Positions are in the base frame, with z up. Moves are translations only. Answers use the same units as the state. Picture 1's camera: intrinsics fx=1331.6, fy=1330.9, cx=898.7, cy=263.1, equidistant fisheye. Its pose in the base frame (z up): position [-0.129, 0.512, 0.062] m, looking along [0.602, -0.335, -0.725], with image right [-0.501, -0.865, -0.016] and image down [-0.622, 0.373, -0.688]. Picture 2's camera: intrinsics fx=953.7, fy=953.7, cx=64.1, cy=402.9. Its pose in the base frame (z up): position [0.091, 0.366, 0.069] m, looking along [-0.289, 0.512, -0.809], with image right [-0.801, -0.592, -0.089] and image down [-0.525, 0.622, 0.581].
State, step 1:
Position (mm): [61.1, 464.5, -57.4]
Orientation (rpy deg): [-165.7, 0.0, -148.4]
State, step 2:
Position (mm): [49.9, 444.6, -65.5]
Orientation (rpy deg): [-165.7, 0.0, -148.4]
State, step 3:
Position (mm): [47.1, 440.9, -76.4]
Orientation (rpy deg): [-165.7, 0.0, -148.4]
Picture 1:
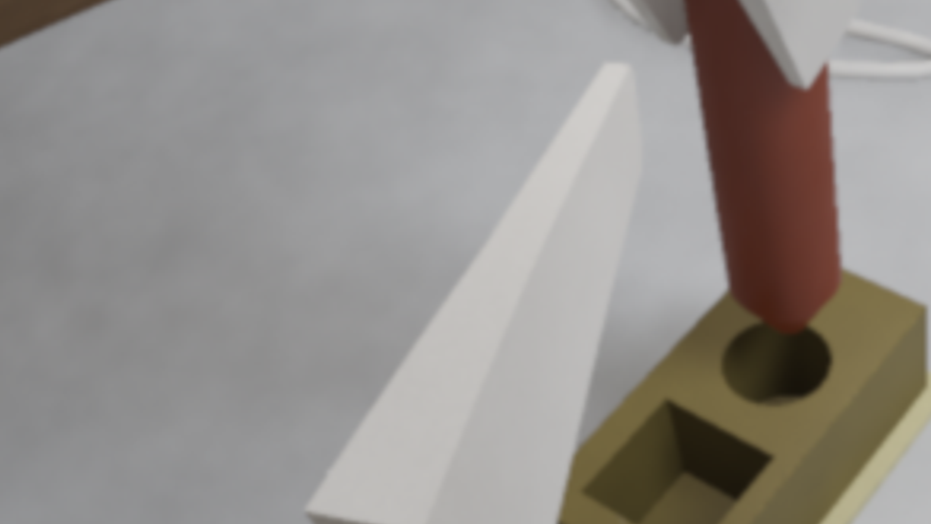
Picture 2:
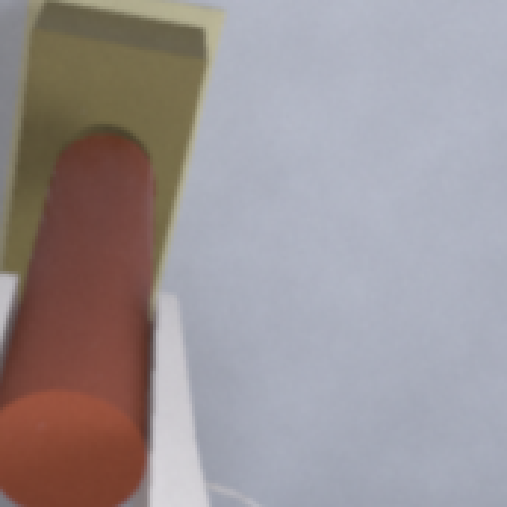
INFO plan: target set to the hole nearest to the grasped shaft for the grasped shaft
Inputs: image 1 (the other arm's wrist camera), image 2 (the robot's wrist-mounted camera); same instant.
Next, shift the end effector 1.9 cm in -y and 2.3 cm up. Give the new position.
[47.1, 421.9, -53.4]
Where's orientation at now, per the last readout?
[-165.7, 0.0, -148.4]
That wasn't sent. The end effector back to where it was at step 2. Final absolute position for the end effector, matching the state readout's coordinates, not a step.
[49.9, 444.6, -65.5]
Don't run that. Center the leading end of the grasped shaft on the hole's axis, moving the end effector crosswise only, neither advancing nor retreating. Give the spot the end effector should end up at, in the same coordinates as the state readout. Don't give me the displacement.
[44.5, 446.2, -76.4]
